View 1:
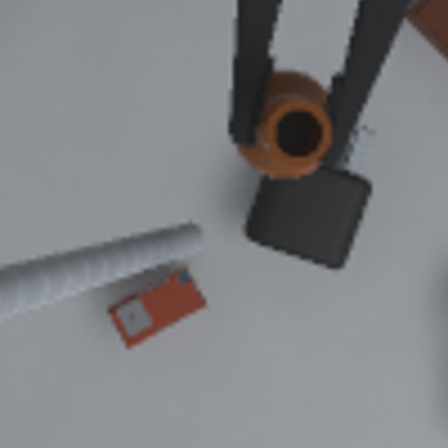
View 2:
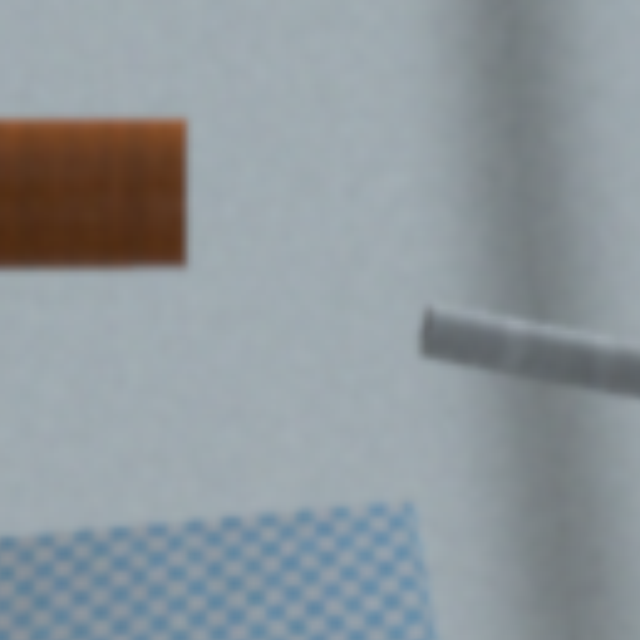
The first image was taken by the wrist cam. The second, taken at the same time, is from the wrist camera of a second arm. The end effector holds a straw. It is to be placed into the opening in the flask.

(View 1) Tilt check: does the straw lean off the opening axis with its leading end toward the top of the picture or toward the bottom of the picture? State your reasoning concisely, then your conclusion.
Leading end at [190, 238]
50 mm back along its center line: [128, 255]
If it were straight, that would be at [189, 275]
The difference has a component of 19.7 px toward the top of the picture
At about 6.58 px/mm, that's 19.7 / 6.58 = 3.0 mm
Its tail end leans asin(3.0 / 50) = 3° that way, so its leading end points toward the bottom of the picture
=> down

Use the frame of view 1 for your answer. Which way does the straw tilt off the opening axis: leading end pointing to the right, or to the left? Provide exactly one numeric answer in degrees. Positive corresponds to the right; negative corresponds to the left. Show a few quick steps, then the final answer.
Leading end at [190, 238]
50 mm back along its center line: [128, 255]
If it were straight, that would be at [189, 275]
The difference has a component of 61.5 px to the left
At about 6.65 px/mm, that's 61.5 / 6.65 = 9.2 mm
Its tail end leans asin(9.2 / 50) = 11° that way, so its leading end points to the right
=> 11

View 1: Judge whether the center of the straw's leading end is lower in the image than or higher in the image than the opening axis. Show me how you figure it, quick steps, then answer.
Leading end at [190, 238], opening at [298, 133]
Gap along the axis ≈ 24.8 mm
Pushed straight in, it lands at [190, 223]
Its miss has a component of 89.5 px toward the bottom of the picture
Scale that way ≈ 4.99 px/mm
Offset = 89.5 / 4.99 = 17.9 mm
=> lower

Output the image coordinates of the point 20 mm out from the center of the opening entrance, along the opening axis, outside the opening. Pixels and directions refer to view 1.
[306, 138]

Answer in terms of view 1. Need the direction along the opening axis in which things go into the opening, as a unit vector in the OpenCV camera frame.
[-0.11, -0.02, 0.99]

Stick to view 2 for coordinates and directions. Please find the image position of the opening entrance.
[187, 193]

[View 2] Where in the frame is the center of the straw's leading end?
[425, 330]

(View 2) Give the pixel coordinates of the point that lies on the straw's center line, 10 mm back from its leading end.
[519, 348]

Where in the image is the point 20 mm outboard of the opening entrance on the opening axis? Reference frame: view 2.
[408, 192]

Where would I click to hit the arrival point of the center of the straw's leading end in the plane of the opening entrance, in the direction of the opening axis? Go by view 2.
[186, 332]

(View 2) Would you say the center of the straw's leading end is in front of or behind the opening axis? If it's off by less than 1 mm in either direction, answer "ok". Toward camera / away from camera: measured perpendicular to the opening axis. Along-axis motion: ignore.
behind

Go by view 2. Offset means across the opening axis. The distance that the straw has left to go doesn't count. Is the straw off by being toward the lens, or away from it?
Away from the lens, 24.9 mm.
